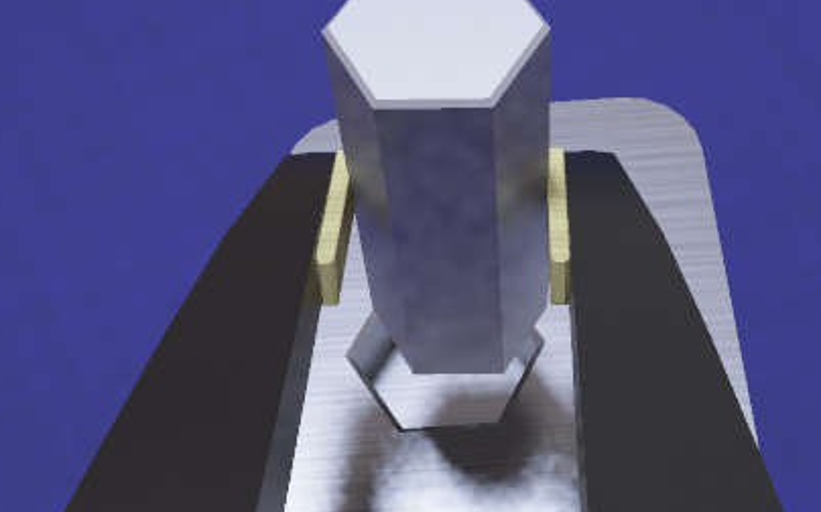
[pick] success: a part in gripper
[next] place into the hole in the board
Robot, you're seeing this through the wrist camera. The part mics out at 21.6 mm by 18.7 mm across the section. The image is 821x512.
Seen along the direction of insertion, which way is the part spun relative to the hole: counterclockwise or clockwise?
It's spun clockwise.
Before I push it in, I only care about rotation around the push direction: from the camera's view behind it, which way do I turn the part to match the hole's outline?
Counterclockwise
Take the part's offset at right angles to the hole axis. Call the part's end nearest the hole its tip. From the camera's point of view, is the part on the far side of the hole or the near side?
The near side
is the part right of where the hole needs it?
yes
